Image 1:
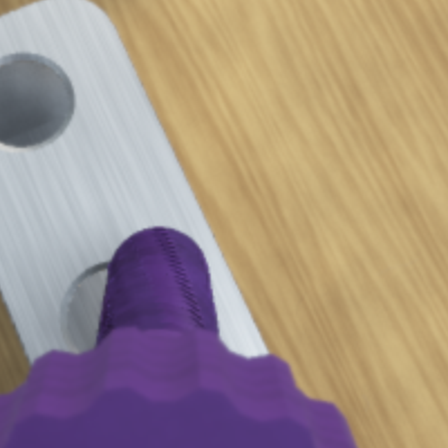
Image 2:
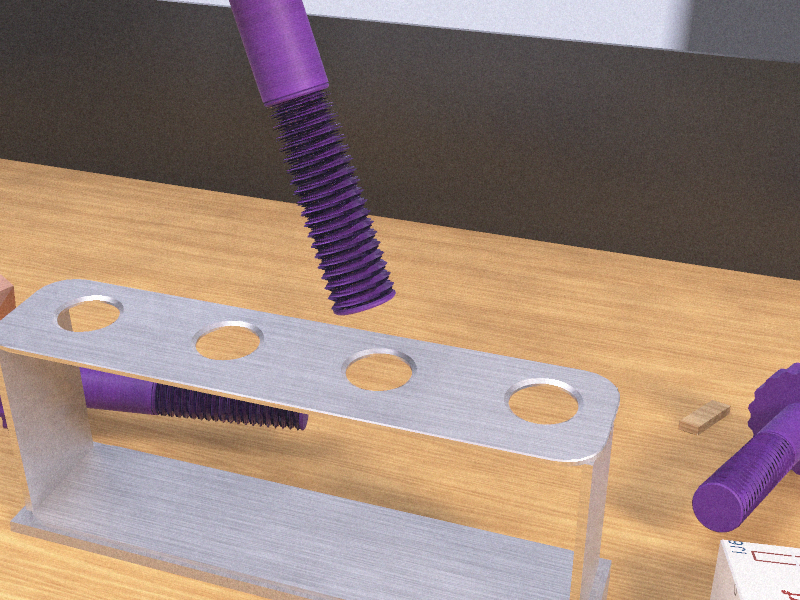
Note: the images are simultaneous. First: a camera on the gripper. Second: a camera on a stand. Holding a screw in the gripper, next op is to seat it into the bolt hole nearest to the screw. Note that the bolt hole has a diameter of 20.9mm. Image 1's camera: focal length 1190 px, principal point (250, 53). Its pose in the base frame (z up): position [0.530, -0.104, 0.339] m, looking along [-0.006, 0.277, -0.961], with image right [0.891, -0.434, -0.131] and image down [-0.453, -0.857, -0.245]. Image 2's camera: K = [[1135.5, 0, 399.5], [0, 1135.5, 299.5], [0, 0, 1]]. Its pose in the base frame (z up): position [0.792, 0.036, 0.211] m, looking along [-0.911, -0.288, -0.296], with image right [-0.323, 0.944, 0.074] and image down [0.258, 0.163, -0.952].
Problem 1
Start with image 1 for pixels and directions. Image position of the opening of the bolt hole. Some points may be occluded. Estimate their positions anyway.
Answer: (115, 316)
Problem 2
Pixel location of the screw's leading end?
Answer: (158, 275)
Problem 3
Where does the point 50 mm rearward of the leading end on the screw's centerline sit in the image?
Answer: (157, 364)
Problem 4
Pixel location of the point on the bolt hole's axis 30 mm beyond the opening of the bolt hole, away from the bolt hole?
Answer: (113, 293)
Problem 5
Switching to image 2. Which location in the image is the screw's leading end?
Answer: (365, 304)
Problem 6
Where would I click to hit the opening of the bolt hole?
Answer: (378, 369)
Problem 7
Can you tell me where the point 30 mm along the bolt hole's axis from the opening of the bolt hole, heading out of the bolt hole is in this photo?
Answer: (377, 285)
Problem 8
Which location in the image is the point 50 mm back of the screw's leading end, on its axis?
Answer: (311, 140)
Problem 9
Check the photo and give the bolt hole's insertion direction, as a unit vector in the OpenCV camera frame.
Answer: [0.01, 0.86, 0.51]
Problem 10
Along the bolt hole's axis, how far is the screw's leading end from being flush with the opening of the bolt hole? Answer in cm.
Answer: 2.88 cm
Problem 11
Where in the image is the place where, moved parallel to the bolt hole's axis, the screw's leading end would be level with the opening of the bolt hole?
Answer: (367, 385)
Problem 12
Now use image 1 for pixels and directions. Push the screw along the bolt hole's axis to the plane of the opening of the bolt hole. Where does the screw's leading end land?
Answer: (156, 298)
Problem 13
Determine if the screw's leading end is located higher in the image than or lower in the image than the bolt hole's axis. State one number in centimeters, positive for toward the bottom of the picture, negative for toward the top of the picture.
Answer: -0.38
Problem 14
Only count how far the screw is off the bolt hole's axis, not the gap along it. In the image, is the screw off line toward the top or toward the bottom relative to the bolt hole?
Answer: Toward the top
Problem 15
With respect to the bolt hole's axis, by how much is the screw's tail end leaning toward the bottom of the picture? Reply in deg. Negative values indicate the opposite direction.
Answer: 25
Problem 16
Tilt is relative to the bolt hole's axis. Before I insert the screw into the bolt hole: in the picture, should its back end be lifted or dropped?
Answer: Lifted
